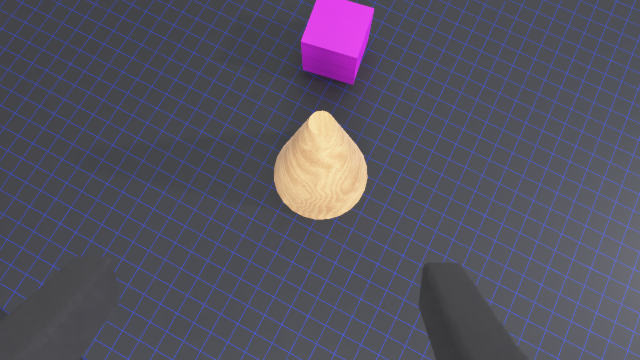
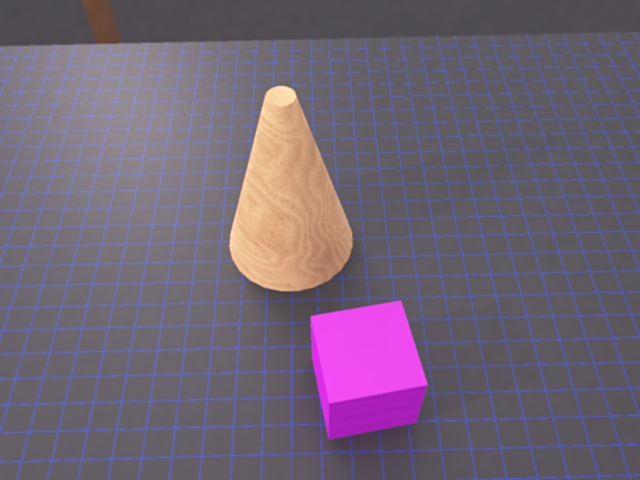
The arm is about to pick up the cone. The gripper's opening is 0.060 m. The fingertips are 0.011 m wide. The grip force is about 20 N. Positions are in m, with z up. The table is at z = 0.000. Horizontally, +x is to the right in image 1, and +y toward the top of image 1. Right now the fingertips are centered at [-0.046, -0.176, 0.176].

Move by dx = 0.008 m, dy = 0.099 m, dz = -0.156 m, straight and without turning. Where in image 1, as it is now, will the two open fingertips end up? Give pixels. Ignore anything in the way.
[265, 113] and [366, 115]

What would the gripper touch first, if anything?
Nothing
